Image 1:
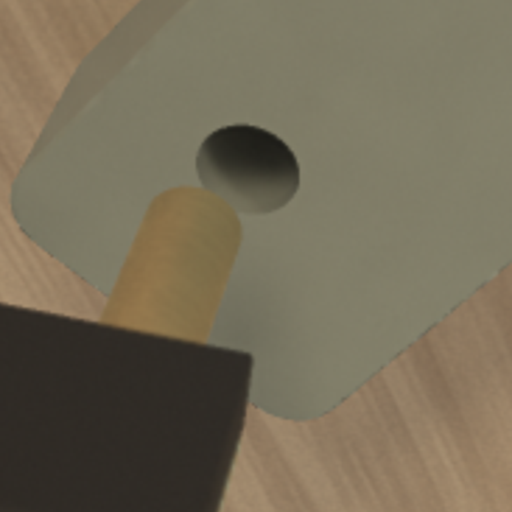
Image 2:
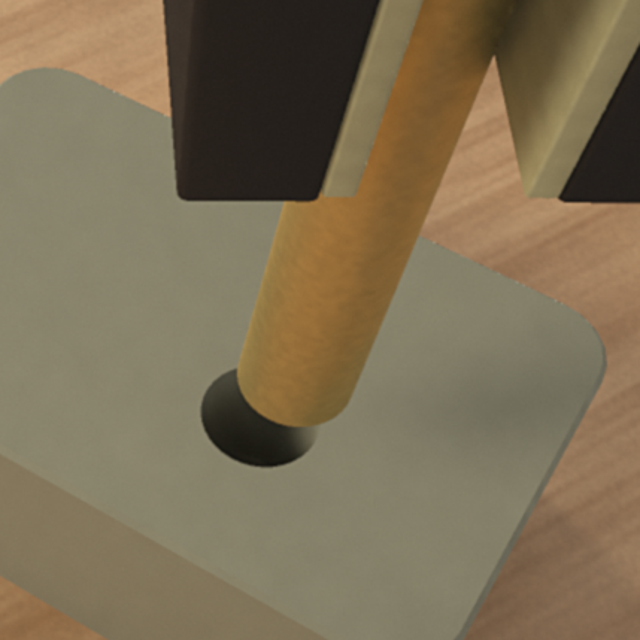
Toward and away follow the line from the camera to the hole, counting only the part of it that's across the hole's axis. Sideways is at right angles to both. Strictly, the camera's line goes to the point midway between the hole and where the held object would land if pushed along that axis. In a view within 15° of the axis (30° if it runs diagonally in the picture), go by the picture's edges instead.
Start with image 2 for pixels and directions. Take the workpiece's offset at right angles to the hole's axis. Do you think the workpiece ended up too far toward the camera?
Yes

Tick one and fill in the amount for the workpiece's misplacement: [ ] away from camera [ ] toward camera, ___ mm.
Toward camera, 2.7 mm

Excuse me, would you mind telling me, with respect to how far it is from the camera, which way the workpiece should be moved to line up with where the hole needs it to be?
Farther from the camera

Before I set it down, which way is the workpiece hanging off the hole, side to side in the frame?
Right
